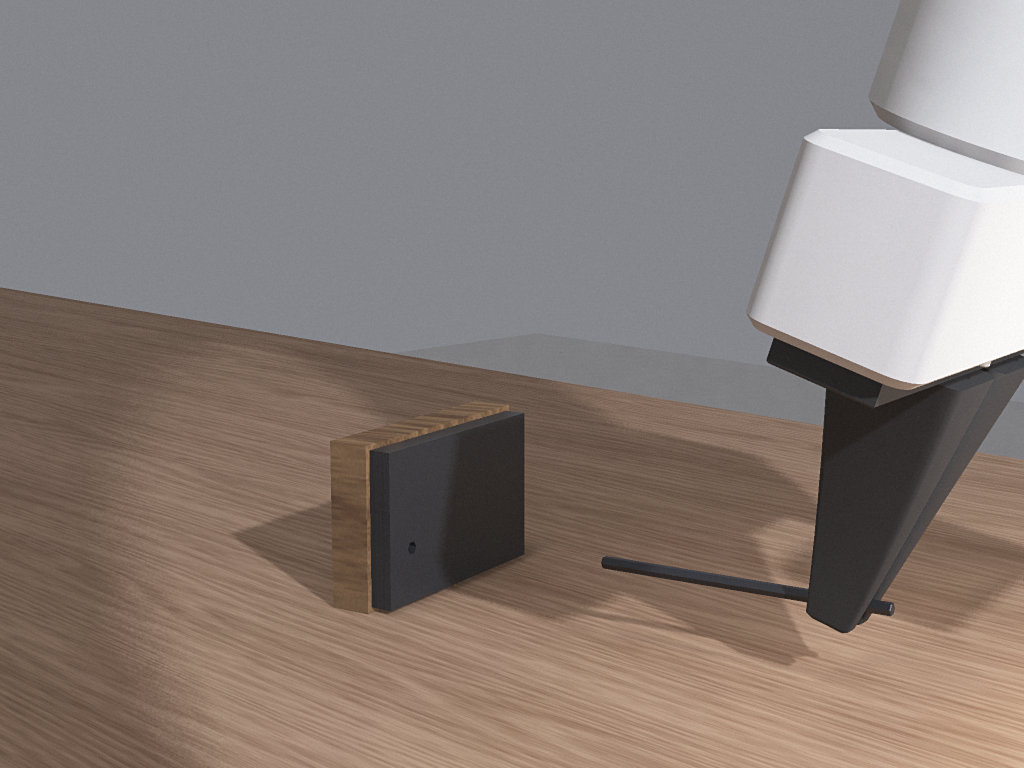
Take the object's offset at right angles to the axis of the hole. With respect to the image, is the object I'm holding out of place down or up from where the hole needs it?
up
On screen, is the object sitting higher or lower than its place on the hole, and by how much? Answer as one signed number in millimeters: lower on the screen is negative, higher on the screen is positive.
+4.6 mm
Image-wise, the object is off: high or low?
High
